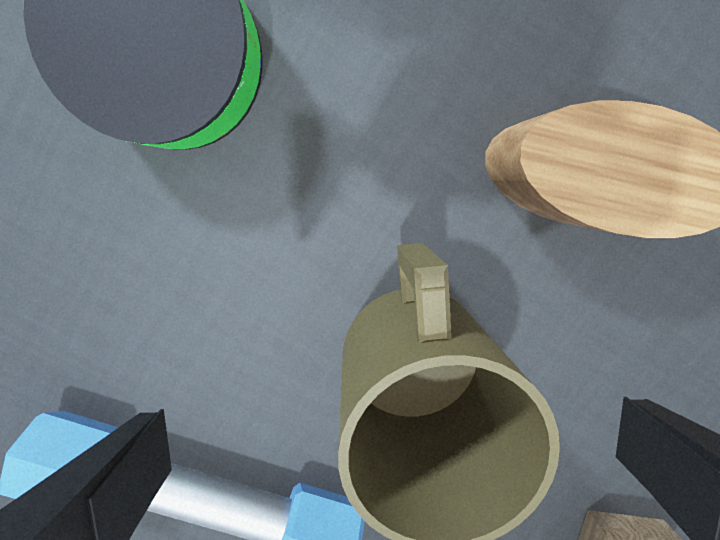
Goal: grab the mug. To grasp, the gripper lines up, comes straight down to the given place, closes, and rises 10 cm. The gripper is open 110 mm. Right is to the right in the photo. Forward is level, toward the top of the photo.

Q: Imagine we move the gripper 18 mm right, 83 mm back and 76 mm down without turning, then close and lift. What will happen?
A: It slips out as the fingers close.

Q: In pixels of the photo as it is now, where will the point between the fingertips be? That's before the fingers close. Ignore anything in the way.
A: (413, 493)
